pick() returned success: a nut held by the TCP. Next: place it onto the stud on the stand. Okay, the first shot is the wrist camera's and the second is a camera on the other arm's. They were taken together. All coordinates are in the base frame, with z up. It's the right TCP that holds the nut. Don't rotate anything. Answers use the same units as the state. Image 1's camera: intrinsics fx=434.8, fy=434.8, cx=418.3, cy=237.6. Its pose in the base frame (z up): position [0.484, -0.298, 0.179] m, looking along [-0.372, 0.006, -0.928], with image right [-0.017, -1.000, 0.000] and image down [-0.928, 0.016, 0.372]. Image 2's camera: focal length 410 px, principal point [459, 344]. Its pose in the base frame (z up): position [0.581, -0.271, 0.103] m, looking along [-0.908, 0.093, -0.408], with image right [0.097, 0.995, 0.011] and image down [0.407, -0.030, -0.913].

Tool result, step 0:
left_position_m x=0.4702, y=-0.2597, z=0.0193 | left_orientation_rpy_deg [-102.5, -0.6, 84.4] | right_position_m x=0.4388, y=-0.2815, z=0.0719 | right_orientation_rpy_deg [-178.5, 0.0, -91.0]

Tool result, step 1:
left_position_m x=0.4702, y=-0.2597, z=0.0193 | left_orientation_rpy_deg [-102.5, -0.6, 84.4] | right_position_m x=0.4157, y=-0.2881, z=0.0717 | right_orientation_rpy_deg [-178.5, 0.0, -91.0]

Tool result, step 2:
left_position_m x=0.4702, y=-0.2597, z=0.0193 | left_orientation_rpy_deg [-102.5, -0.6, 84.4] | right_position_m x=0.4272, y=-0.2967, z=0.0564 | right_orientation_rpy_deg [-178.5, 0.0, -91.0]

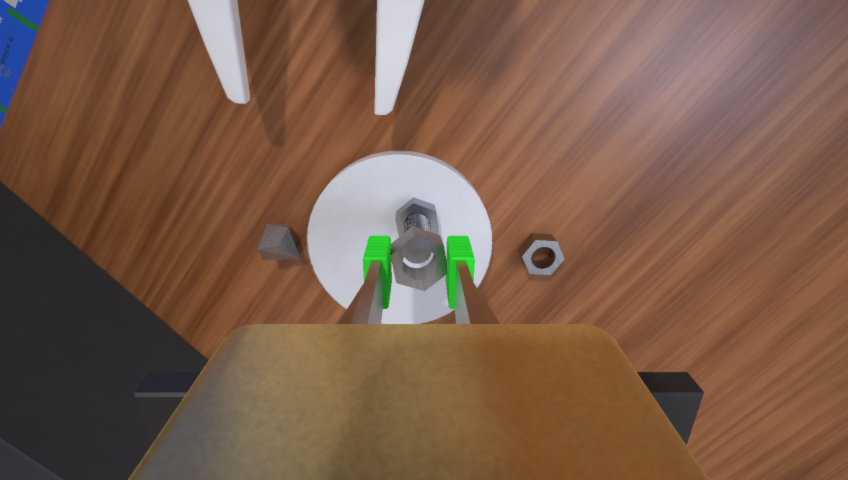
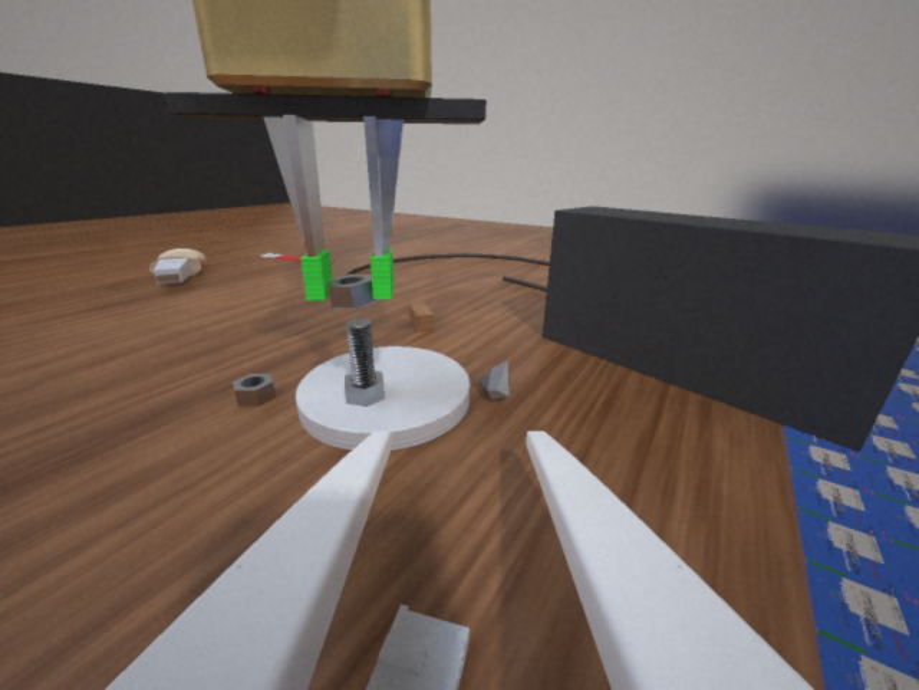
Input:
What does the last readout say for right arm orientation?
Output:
[-178.5, 0.0, -91.0]
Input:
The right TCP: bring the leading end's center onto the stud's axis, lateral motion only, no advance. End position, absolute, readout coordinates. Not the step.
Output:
x=0.4235, y=-0.2965, z=0.0564
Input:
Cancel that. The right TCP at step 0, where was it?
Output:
x=0.4388, y=-0.2815, z=0.0719
